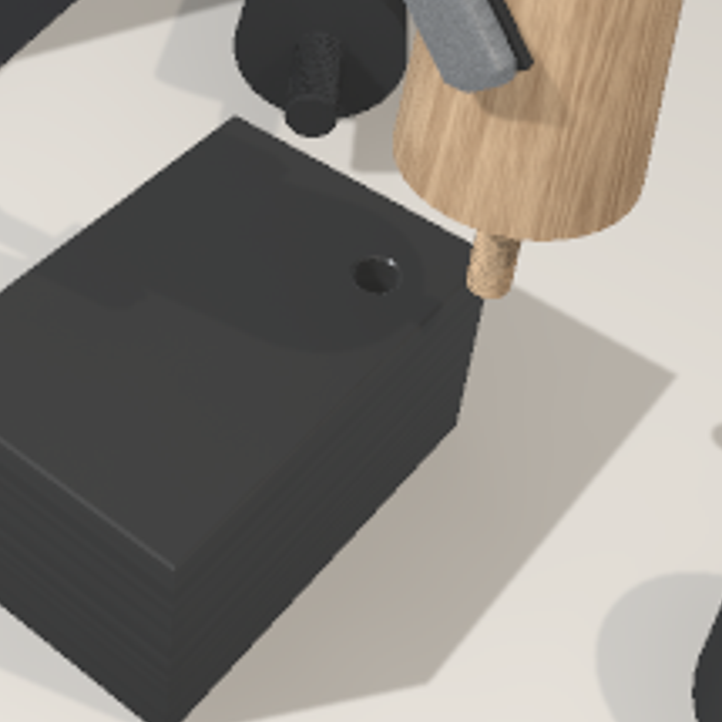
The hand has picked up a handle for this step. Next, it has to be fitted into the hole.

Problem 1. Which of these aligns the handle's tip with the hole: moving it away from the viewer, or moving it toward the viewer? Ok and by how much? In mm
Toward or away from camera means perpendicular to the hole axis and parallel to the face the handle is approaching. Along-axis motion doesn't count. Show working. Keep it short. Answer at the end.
Bottom at [488, 284], hole at [376, 274]
Gap along the axis ≈ 8.9 mm
Pushed straight in, it lands at [478, 330]
Its miss has a component of 34.8 px toward the viewer
Scale that way ≈ 5.06 px/mm
Offset = 34.8 / 5.06 = 6.9 mm
Answer: 6.9 mm away
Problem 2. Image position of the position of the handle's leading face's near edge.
[486, 299]
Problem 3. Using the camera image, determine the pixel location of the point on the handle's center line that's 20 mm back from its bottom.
[513, 171]
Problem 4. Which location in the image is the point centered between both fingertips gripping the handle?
[564, 14]
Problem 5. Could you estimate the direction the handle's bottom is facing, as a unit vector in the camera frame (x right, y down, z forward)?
[-0.02, 0.77, 0.64]
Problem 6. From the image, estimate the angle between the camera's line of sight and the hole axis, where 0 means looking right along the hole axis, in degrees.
46
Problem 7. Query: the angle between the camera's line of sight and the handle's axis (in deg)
46
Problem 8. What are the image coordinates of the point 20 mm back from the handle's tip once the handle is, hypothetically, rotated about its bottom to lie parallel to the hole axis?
[513, 171]
